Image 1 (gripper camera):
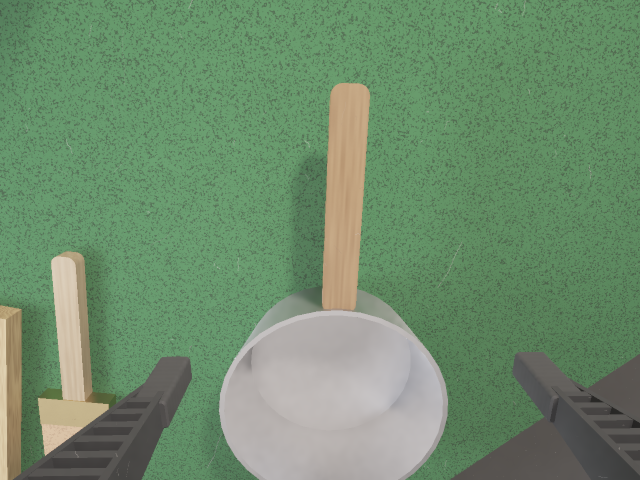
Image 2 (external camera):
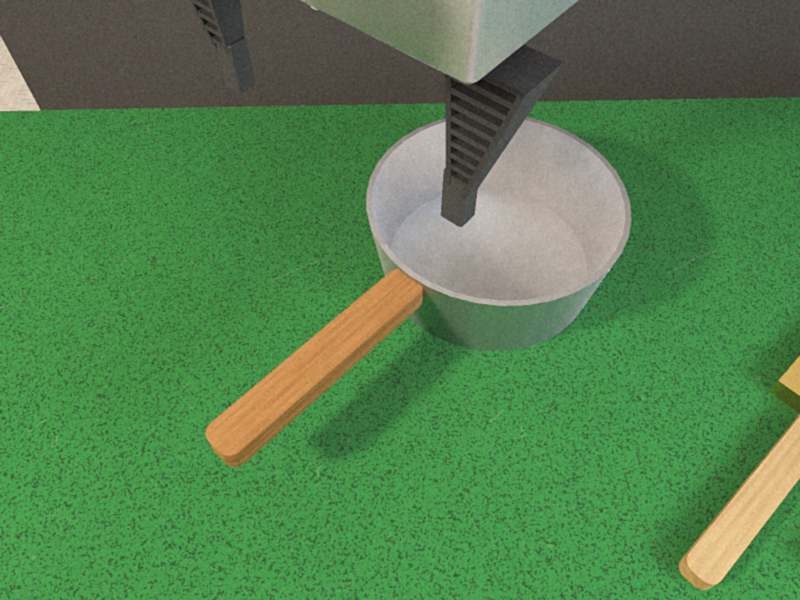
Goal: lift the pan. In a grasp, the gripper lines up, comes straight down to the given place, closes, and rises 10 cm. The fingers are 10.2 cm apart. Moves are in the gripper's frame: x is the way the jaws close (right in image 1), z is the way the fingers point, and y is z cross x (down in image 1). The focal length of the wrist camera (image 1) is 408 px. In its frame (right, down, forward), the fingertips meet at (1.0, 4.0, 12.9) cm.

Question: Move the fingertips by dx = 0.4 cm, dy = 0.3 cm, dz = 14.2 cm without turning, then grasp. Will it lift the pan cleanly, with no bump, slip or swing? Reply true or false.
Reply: false

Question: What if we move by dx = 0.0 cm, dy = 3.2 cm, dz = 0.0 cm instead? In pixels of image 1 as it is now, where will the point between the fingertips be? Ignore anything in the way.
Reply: (350, 447)

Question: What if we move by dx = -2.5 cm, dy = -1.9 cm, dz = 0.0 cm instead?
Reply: (269, 311)

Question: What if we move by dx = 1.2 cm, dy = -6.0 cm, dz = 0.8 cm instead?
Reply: (394, 172)

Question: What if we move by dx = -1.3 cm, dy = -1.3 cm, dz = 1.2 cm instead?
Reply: (312, 311)
